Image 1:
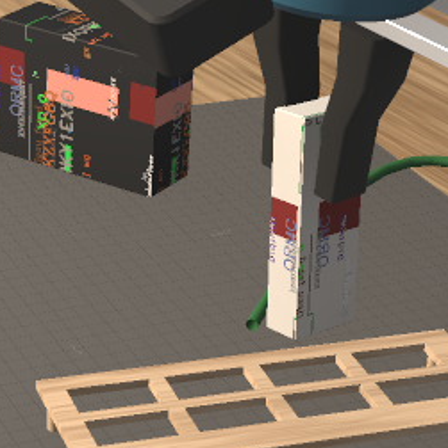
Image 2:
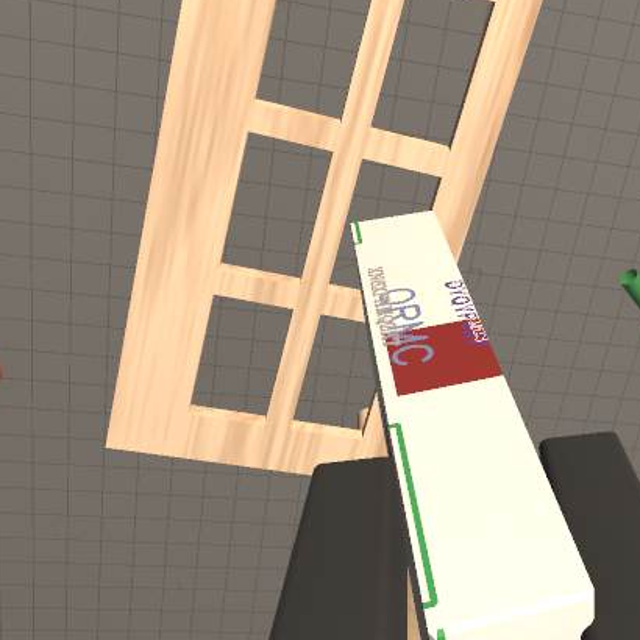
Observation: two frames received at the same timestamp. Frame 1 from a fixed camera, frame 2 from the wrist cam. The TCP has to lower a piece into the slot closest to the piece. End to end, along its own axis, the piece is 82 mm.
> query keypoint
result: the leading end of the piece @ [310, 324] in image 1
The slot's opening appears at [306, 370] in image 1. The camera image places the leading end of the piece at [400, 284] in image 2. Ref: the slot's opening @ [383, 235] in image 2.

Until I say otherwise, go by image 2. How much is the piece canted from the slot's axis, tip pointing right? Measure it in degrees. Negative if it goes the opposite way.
-5.2
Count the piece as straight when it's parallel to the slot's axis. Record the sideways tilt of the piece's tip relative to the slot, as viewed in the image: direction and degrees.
Left, 5.2°
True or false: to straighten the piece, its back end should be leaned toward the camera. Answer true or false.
true
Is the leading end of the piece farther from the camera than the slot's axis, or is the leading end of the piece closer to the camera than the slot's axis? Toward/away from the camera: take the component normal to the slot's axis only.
Farther
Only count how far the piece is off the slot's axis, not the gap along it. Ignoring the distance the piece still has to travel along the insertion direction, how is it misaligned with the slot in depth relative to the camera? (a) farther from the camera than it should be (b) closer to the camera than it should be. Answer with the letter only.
a
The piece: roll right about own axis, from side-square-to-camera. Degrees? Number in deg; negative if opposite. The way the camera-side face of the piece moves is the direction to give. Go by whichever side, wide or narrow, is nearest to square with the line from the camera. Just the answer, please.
7.3
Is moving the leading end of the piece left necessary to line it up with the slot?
Yes
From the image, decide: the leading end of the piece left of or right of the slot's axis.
Right
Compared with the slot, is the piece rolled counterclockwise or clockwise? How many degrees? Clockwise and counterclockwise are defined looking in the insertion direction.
21.1° counterclockwise
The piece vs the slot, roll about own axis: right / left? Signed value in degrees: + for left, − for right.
21.1
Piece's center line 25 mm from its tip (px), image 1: [313, 259]
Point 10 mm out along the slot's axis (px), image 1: [308, 346]
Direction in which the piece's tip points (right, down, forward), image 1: [-0.02, 0.93, 0.37]
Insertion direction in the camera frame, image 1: [-0.06, 0.89, 0.45]
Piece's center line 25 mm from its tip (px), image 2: [422, 363]
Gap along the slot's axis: 17.1 mm
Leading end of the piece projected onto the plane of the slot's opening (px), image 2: [396, 244]
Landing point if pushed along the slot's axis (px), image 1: [306, 365]
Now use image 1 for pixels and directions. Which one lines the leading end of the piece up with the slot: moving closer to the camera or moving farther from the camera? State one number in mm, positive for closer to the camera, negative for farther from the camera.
3.5
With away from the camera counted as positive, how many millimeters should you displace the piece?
-3.5 mm
